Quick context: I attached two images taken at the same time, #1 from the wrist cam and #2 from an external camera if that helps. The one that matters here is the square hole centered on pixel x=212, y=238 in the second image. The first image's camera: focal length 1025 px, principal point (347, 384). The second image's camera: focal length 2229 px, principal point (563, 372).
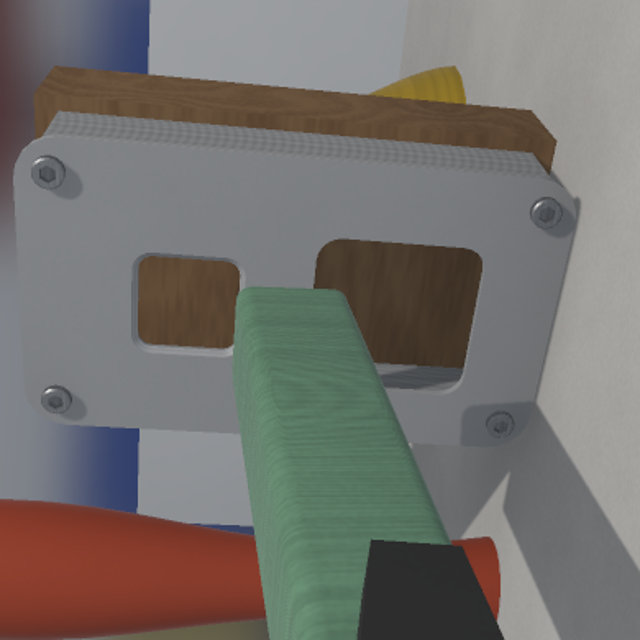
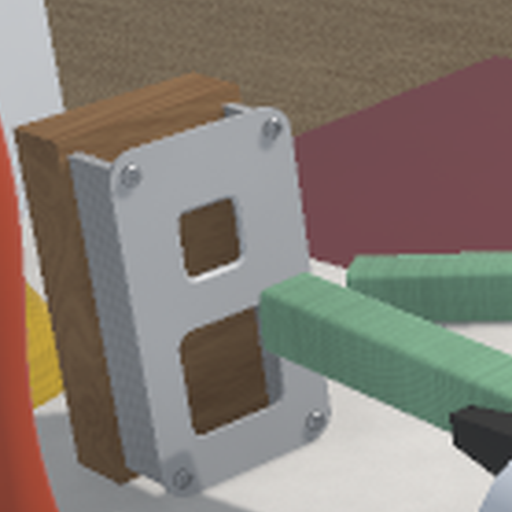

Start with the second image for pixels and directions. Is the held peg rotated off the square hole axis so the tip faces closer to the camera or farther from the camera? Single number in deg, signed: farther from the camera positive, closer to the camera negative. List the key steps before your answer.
If it were straight, the held peg would be seen about 39° from end-on
It's seen about 45° from end-on
Its back end leans 45 - 39 = 6° farther from the camera, so its tip points closer to the camera
Answer: -6
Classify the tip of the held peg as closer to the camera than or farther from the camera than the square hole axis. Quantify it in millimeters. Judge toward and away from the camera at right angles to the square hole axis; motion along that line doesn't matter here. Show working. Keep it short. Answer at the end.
The second image: tip at (287, 311), square hole at (212, 238)
The first image: tip at (289, 339), square hole at (187, 306)
Let g be the gap along the axis, d the offset away from the second image's camera, and s the offset downward in the second image
s ≈ 10.2 mm
In the second image it looks 22.6 mm out along the axis: 0.59 g + 0.8 d - 0.01 s = 22.6
In the first image it looks 2.6 mm out along the axis: 0.44 g - 0.78 d + 0.44 s = 2.6
Solving: g = 19.9 mm, d = 13.7 mm
Answer: farther, 13.7 mm
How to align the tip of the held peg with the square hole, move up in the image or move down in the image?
up
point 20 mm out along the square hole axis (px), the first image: (179, 364)
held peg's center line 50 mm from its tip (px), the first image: (340, 528)
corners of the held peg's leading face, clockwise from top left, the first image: (237, 285), (348, 290), (337, 389), (231, 387)
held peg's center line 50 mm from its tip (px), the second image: (431, 373)
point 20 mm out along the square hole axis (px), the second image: (260, 256)
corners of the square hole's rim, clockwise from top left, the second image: (177, 216), (235, 196), (245, 260), (188, 281)
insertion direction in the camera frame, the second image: [-0.68, -0.24, 0.69]
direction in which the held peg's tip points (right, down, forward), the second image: [-0.73, -0.30, 0.62]
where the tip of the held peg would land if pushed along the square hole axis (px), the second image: (239, 293)
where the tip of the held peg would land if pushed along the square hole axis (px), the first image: (286, 284)
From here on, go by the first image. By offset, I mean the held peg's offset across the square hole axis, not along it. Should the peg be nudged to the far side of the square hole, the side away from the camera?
Yes
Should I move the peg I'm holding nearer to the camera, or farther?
I should move it farther.
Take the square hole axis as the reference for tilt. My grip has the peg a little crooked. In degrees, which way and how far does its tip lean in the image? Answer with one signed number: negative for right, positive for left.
5°
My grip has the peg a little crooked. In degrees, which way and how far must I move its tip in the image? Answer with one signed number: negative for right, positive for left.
-5°
